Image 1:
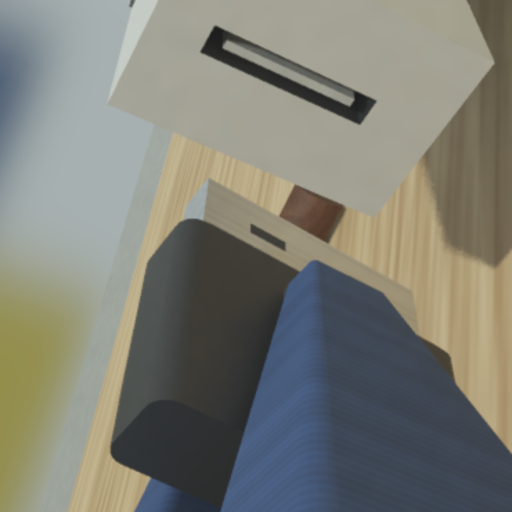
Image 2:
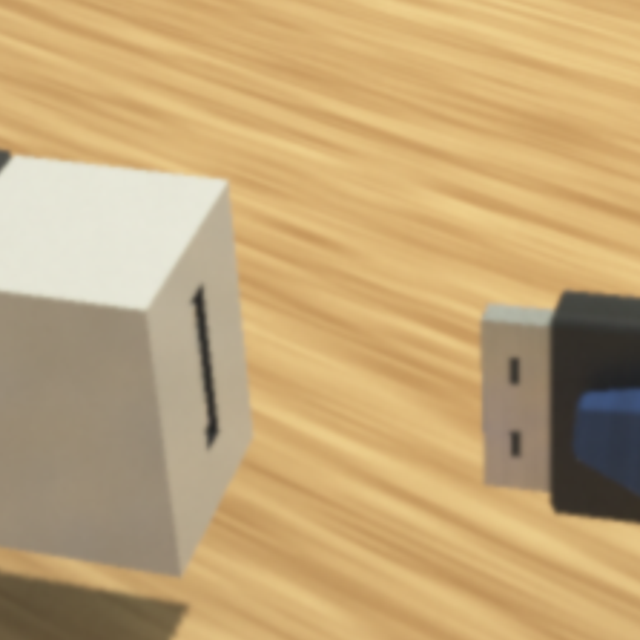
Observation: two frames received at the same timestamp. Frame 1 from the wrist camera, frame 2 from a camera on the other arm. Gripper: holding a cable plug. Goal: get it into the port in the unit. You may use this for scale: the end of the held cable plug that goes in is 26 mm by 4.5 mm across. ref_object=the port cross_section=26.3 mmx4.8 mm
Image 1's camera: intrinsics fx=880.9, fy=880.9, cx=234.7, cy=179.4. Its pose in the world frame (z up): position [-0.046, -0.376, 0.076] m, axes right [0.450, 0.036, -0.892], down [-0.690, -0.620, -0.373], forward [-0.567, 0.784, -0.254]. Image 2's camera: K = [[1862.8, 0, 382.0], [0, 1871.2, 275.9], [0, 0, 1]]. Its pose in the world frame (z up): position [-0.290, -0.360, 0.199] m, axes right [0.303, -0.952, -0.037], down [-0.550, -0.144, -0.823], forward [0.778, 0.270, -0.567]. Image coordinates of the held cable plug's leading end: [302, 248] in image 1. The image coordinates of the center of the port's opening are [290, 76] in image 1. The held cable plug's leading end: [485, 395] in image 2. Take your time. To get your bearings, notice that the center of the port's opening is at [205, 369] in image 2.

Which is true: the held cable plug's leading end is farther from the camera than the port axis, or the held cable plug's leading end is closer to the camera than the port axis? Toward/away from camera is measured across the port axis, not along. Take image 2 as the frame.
farther
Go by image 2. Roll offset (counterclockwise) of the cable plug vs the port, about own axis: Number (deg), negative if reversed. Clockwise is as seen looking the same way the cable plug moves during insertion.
-6
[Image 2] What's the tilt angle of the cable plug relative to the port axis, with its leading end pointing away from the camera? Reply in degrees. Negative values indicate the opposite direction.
+1
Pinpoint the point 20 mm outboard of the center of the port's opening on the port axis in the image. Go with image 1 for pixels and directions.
[295, 156]
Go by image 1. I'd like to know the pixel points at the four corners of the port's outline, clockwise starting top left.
[214, 24], [377, 100], [360, 125], [199, 52]
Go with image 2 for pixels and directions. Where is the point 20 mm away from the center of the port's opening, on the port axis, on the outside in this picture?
[342, 388]
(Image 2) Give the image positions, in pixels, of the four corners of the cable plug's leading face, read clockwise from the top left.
[487, 302], [490, 467], [483, 485], [479, 319]
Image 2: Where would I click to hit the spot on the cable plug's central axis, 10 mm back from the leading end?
[558, 403]
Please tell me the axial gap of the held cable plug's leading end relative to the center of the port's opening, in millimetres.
39.6 mm
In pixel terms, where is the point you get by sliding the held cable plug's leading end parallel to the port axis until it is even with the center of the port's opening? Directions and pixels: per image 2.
[208, 356]
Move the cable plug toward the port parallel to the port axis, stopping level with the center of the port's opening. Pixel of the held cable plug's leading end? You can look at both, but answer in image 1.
[289, 65]
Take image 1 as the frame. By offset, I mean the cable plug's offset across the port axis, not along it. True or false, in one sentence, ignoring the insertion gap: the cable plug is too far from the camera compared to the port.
False, it is not too far from the camera.
